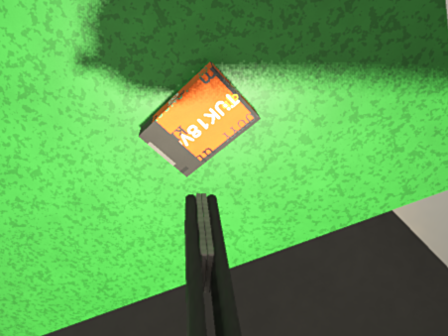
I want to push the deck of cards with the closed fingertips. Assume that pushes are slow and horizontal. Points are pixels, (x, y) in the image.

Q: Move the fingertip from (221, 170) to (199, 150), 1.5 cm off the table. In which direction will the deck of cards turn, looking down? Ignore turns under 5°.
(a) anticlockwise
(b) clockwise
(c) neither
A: b
